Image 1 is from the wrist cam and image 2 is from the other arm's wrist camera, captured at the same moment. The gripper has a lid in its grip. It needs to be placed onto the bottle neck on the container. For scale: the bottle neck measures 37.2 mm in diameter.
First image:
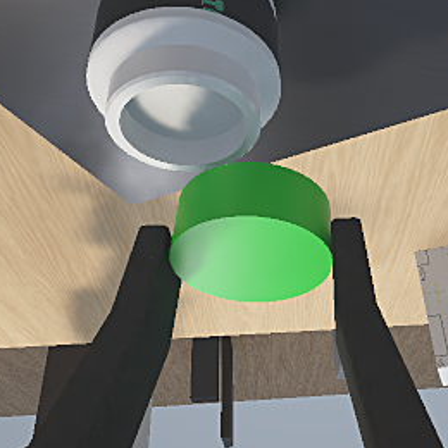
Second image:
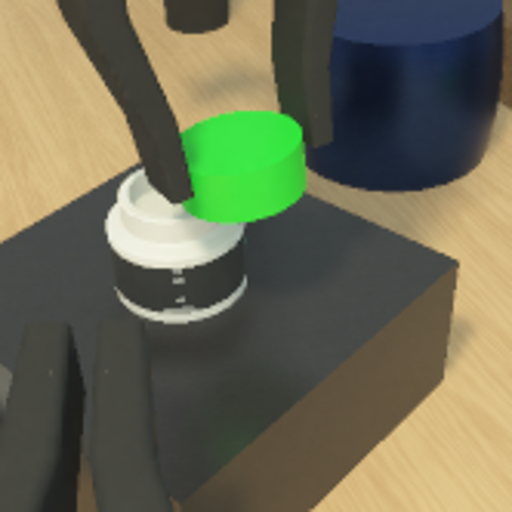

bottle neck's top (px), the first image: (184, 128)
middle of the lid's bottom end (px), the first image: (255, 211)
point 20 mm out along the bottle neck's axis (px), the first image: (180, 197)
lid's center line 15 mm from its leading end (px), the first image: (252, 258)
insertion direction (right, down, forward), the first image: [-0.08, -0.83, 0.55]
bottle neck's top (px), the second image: (172, 189)
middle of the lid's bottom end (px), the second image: (242, 187)
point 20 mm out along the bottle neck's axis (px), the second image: (166, 138)
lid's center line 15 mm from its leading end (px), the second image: (235, 146)
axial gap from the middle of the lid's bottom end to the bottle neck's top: 9.8 mm
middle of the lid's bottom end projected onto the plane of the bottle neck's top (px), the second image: (244, 212)
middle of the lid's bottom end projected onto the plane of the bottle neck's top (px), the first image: (254, 181)
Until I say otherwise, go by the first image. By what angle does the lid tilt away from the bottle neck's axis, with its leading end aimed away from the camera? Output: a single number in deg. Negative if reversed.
5
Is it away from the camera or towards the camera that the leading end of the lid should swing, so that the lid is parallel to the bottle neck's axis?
towards
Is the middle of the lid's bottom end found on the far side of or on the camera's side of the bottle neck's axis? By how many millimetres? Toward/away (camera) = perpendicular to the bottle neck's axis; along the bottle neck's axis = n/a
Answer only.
far side, 22.4 mm
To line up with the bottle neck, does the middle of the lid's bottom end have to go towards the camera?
yes
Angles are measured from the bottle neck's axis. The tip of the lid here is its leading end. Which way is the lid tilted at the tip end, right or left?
Right
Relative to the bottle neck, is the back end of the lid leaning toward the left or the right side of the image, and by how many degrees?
Toward the left side, 5 degrees
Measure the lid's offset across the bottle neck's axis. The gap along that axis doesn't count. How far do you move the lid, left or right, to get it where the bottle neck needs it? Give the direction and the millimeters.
18.1 mm left
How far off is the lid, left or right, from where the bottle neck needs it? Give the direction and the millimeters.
18.1 mm right
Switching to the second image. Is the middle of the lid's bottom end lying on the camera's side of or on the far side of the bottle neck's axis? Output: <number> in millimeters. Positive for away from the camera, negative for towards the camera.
-17.1
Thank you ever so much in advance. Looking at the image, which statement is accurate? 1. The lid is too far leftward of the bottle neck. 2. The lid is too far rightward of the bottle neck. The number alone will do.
2
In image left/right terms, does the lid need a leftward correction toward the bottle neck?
Yes
